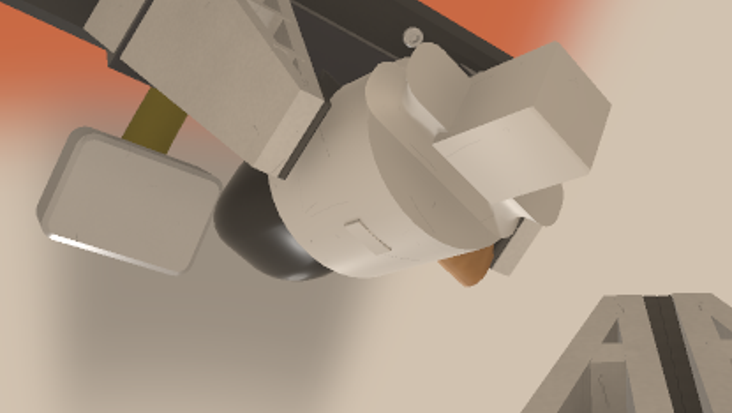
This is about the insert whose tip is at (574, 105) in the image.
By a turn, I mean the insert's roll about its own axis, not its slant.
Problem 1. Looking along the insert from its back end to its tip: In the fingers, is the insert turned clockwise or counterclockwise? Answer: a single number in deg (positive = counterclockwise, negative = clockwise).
17
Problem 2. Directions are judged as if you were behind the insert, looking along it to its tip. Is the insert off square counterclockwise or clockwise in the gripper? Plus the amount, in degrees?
17° counterclockwise
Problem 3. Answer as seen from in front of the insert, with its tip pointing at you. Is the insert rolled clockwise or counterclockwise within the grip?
Clockwise
